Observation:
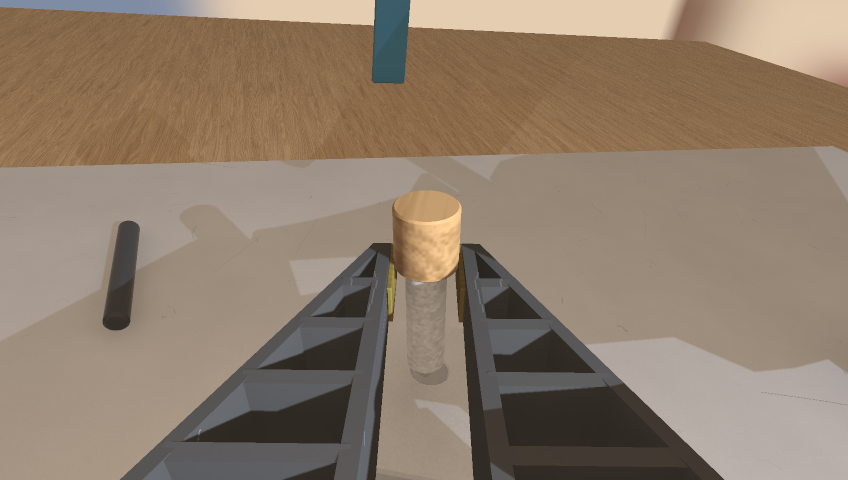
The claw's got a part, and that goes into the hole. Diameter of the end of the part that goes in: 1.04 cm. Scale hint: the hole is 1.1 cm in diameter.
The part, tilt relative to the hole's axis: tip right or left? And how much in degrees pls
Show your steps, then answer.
Tip at [425, 374]
50 mm back along its center line: [426, 225]
If it were straight, that would be at [446, 225]
The difference has a component of 20.0 px left
At about 4.29 px/mm, that's 20.0 / 4.29 = 4.7 mm
Its upper end leans asin(4.7 / 50) = 5° that way, so its tip points right
Final answer: Right, 5°

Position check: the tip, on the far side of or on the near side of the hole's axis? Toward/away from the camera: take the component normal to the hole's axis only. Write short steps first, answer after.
Tip at [425, 374], hole at [429, 369]
Gap along the axis ≈ 2.1 mm
Pushed straight in, it lands at [424, 379]
Its miss has a component of 11.1 px to the near side
Scale that way ≈ 2.6 px/mm
Offset = 11.1 / 2.6 = 4.3 mm
Final answer: Near side

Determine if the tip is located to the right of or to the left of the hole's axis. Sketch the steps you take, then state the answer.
Tip at [425, 374], hole at [429, 369]
Gap along the axis ≈ 2.1 mm
Pushed straight in, it lands at [424, 379]
Its miss has a component of 3.6 px left
Scale that way ≈ 3.43 px/mm
Offset = 3.6 / 3.43 = 1.0 mm
Final answer: Left

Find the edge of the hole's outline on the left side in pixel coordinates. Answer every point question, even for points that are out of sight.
[411, 366]

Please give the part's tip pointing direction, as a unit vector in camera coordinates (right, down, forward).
[0.00, 0.84, 0.54]

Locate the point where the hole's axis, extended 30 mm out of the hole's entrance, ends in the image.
[441, 289]

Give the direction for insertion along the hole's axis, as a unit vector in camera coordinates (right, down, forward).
[-0.10, 0.84, 0.54]

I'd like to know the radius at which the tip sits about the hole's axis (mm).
4.4 mm
